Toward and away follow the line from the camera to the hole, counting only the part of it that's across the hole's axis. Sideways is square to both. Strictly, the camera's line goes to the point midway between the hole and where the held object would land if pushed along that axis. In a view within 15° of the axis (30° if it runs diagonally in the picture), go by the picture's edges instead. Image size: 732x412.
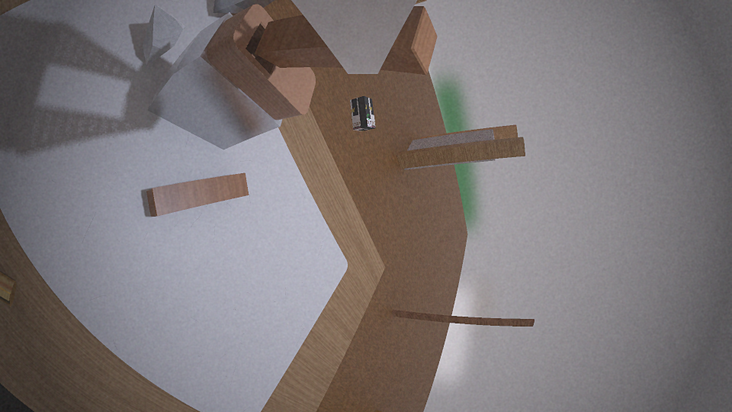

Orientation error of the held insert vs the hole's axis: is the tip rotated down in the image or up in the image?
up
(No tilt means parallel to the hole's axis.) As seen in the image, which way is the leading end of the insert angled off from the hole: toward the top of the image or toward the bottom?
top
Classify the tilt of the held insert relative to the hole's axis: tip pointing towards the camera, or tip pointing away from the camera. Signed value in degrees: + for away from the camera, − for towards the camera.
+16
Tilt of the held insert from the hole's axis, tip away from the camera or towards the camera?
away
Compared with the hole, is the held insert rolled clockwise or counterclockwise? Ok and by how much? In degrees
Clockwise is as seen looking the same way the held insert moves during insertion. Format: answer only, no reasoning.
16 degrees counterclockwise
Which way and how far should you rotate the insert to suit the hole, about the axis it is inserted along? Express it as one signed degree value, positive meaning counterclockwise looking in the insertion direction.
-16°
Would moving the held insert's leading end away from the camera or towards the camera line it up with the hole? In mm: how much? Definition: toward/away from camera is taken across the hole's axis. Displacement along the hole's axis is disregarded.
1.7 mm towards
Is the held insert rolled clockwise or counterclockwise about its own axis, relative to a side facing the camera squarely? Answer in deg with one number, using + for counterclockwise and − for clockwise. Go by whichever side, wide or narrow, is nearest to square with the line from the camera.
-33
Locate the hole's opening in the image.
[265, 47]
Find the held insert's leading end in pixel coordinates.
[273, 45]
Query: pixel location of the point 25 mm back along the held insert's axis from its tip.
[296, 42]
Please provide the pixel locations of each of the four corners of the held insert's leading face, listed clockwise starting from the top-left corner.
[268, 23], [289, 38], [278, 66], [255, 53]
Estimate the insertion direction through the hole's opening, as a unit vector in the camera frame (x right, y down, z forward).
[-0.93, 0.00, 0.36]
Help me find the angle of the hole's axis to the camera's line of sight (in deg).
53
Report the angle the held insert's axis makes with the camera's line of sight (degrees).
40
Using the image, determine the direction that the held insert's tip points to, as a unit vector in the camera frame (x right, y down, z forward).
[-0.85, -0.30, 0.42]
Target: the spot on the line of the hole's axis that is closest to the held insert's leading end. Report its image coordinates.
[271, 45]
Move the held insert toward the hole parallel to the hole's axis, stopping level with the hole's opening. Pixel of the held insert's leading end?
[267, 47]
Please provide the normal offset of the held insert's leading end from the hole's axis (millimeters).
1.8
